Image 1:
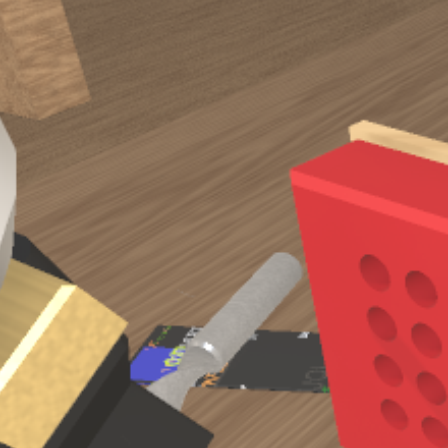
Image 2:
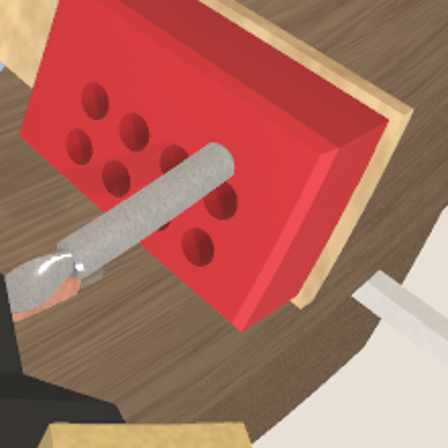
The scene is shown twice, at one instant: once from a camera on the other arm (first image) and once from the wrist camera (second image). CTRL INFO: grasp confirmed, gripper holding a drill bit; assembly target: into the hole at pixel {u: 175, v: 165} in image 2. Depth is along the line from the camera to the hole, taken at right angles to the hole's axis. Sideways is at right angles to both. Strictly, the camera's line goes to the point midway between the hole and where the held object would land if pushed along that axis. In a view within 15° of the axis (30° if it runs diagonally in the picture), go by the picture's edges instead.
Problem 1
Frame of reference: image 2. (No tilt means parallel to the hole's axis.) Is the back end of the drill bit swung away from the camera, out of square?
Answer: Yes
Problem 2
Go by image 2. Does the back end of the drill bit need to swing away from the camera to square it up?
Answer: No
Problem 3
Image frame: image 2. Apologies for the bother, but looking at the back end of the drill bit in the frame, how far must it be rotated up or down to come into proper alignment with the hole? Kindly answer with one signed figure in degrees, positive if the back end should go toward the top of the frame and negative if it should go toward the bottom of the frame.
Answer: +11°
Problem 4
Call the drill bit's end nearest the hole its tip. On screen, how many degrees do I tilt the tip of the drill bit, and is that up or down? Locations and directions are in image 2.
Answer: 11°, down
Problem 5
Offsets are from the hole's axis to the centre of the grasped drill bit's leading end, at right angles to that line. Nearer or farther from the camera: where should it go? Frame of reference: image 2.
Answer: farther
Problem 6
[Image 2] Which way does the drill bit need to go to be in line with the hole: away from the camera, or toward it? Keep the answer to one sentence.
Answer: It needs to go away from the camera.
